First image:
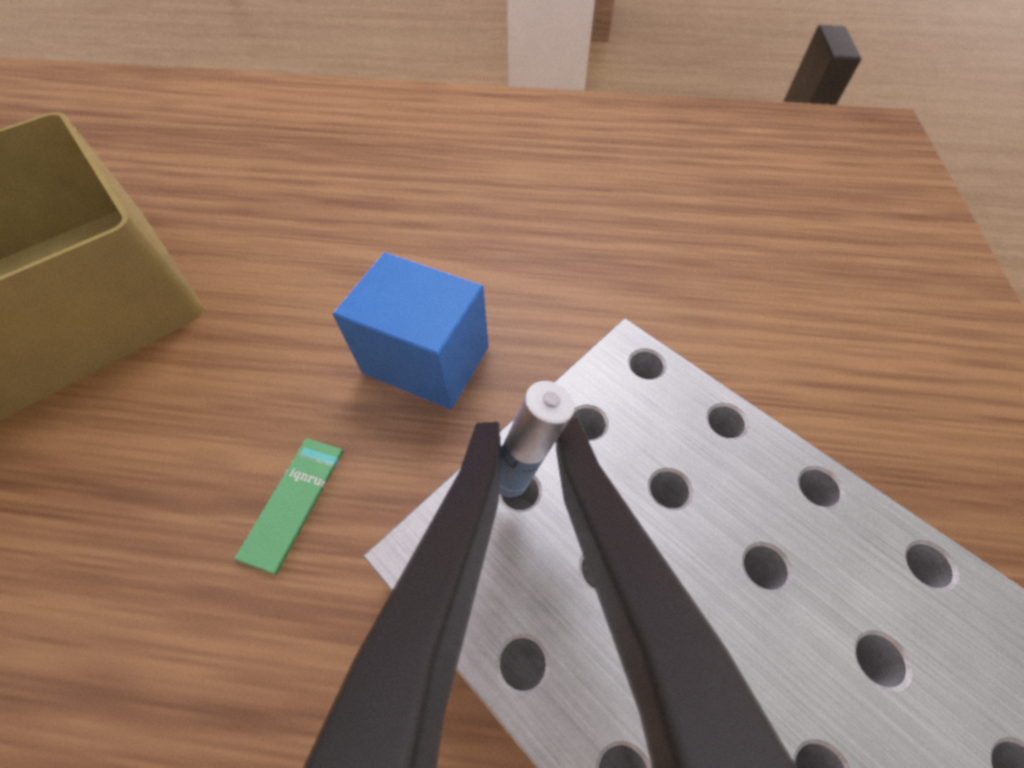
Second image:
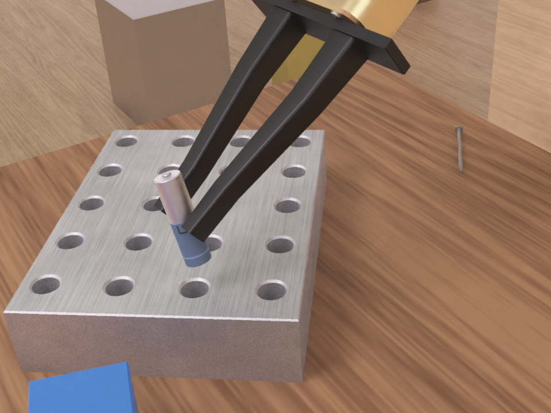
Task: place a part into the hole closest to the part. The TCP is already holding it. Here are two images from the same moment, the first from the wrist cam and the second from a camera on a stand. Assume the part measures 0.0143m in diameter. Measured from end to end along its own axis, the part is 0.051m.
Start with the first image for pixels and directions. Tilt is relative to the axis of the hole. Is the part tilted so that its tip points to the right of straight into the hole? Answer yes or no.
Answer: no
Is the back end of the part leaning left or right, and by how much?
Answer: Right, 15°
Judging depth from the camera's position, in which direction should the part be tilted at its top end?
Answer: Toward the camera's position
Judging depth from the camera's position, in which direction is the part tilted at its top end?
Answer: Away from the camera's position
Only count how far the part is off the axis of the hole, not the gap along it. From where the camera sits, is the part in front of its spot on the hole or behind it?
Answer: in front
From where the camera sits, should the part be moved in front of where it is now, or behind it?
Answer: behind
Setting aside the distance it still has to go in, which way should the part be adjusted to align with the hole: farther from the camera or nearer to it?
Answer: Farther
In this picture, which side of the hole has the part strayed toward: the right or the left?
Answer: It has strayed toward the left.
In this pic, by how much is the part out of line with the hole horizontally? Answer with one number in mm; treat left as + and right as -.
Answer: +4.2 mm
